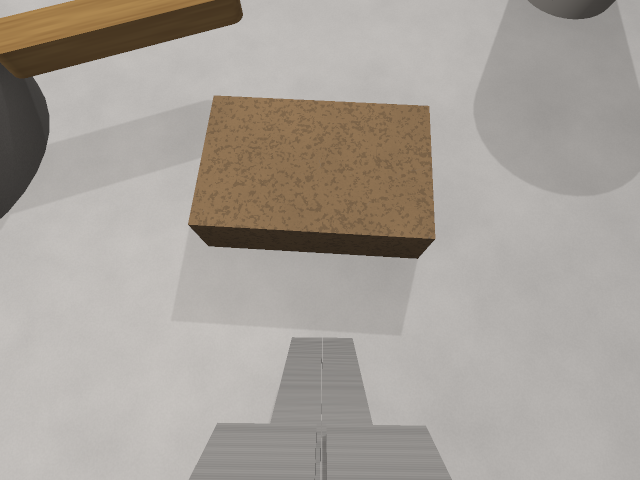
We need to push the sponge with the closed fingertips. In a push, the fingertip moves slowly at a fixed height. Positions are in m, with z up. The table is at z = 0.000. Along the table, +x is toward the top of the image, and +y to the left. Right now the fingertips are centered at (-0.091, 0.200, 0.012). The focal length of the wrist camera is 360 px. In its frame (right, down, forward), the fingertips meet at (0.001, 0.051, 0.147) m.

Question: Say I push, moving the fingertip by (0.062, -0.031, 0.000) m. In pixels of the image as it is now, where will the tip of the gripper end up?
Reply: (388, 223)

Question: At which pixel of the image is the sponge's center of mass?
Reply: (316, 177)

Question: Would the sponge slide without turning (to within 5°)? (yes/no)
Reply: no

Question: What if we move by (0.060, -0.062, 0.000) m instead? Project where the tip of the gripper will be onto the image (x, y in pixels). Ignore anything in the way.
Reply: (455, 227)

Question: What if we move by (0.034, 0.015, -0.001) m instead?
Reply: (287, 282)
